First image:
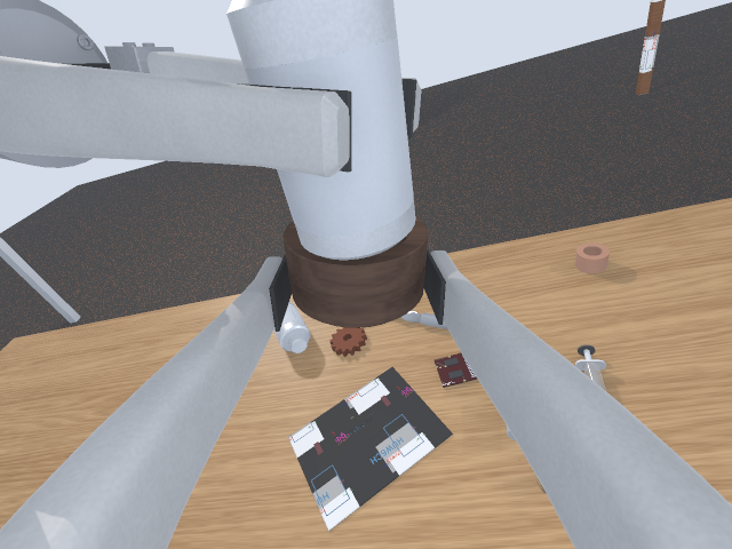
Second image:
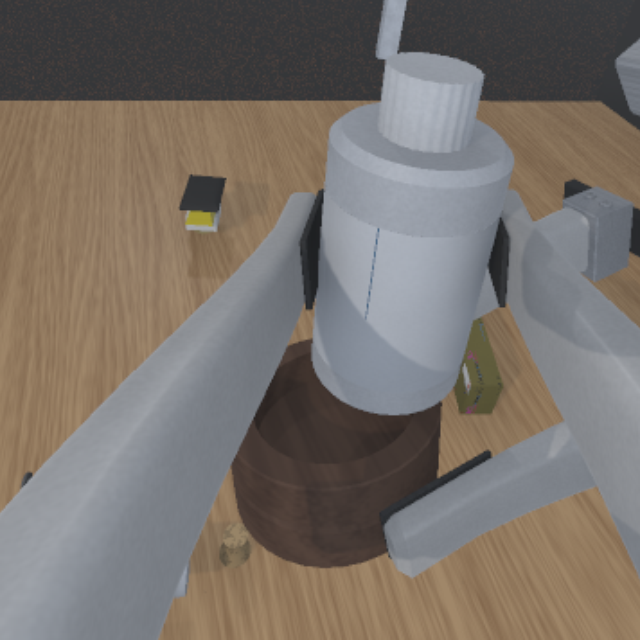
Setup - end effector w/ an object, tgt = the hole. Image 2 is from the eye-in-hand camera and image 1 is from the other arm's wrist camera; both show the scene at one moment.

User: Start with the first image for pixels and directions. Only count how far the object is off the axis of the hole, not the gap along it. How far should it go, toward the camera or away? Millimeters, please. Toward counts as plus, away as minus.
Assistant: -12.7 mm
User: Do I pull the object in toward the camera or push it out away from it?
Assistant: Push it out away from the camera, 12.7 mm.
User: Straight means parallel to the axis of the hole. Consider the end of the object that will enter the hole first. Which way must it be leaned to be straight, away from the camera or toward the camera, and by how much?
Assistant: Toward the camera, 3°
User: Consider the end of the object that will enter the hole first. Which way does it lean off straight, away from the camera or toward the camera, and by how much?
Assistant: Away from the camera, 3°
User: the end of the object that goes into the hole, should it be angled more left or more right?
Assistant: left
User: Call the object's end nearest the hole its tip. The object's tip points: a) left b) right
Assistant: b
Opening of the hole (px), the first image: (355, 228)
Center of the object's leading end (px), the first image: (358, 230)
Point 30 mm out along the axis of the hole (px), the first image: (352, 132)
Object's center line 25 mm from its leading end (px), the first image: (340, 144)
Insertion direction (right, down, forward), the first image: [0.02, 0.84, 0.54]
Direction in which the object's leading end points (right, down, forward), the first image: [0.17, 0.79, 0.58]
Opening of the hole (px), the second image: (335, 398)
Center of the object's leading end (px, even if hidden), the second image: (385, 360)
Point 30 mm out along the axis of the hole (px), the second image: (330, 283)
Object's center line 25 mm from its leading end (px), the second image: (400, 273)
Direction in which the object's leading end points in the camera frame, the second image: [-0.15, 0.85, 0.50]
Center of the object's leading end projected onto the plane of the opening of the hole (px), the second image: (385, 379)
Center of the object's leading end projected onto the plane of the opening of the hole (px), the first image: (358, 246)
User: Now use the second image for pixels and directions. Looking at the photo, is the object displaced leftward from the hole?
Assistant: No
